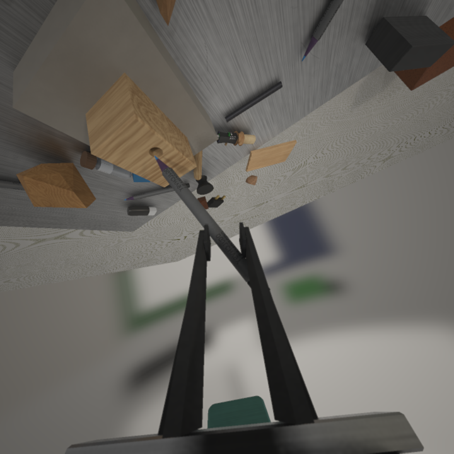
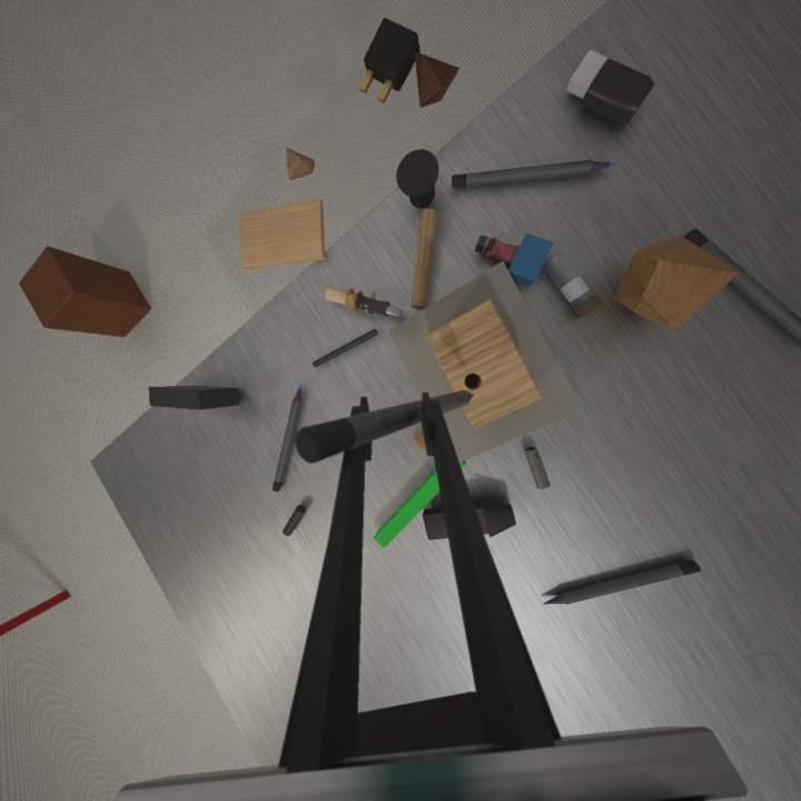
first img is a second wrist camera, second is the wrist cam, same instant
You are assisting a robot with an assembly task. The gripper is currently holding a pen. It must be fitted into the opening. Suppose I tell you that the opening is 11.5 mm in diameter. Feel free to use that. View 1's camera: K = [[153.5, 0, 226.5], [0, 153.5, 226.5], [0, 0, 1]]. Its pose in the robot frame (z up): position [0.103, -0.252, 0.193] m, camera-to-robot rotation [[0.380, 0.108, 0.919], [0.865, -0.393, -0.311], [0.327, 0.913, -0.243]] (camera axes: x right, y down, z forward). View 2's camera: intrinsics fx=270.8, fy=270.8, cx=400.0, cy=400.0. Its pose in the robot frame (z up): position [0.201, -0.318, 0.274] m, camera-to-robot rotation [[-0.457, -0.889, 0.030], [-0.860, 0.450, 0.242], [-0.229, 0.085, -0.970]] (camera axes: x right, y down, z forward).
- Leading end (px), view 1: (154, 156)
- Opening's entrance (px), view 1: (156, 152)
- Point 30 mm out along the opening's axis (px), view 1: (163, 181)
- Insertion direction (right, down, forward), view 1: [-0.33, -0.91, 0.24]
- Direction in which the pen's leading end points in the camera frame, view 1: [-0.62, -0.75, 0.22]
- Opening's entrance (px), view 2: (472, 381)
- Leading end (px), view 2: (473, 394)
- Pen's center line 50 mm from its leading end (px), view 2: (442, 404)
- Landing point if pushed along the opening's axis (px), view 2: (473, 393)
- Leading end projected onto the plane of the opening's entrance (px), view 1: (151, 144)
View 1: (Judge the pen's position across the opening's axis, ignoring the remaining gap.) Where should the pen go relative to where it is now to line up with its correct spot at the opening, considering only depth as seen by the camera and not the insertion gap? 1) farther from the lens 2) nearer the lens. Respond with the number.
1
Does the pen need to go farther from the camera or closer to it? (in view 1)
Farther from the camera, by 8.3 mm.
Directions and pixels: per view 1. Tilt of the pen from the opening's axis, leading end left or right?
Left
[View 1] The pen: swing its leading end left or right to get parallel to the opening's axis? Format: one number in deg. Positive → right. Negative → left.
18.6
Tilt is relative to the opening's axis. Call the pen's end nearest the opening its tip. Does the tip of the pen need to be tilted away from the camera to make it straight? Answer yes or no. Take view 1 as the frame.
no
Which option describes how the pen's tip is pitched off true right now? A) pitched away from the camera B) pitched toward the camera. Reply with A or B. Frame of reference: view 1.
A
